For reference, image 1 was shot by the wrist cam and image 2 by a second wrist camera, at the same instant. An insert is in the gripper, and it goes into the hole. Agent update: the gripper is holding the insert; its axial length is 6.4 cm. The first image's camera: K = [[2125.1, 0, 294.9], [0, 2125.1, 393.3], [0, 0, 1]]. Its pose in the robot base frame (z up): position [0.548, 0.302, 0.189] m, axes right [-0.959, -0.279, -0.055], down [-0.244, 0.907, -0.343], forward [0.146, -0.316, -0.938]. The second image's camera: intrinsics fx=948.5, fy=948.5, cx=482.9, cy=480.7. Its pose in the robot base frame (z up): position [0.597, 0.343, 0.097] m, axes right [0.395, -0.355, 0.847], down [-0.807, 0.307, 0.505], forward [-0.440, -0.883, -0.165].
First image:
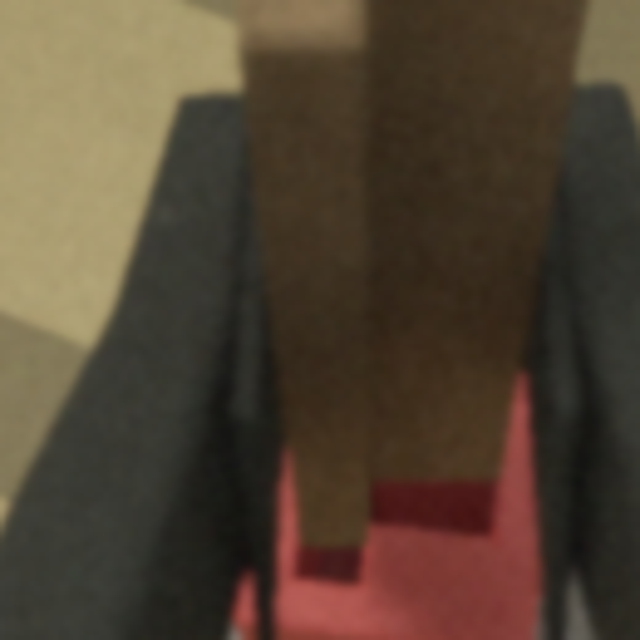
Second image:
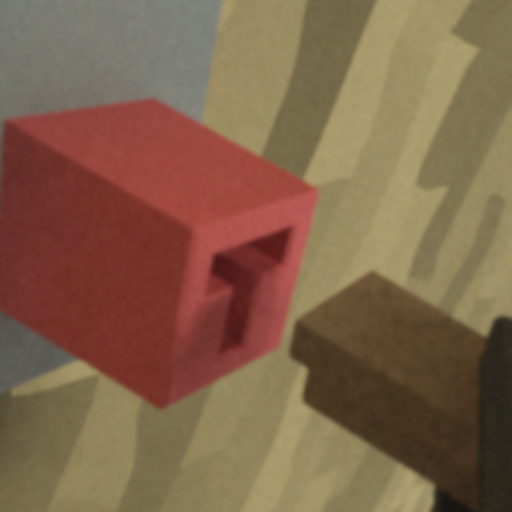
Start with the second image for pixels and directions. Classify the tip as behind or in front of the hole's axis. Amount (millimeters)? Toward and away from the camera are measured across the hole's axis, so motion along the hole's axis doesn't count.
0.1 mm behind
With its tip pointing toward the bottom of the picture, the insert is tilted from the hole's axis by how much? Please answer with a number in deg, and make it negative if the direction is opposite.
-1
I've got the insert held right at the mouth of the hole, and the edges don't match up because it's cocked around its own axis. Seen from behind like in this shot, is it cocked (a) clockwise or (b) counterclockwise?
b
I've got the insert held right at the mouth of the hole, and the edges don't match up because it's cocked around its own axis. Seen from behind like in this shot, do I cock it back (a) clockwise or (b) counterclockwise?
a
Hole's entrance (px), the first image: [399, 496]
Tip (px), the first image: [399, 451]
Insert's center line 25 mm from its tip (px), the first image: [404, 302]
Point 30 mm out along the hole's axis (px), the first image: [394, 332]
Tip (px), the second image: [320, 343]
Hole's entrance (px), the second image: [244, 298]
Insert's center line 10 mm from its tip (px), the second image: [403, 394]
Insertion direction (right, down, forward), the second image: [-0.85, -0.50, 0.17]
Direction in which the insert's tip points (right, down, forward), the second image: [-0.84, -0.52, 0.15]
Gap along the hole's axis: 9.5 mm
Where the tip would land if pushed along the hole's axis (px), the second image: [244, 298]
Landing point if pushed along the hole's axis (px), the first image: [400, 496]
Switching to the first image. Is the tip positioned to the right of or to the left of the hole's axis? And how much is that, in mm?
0.1 mm right
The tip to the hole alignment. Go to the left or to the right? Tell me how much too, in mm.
0.1 mm left
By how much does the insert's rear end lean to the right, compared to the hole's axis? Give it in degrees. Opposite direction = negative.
1
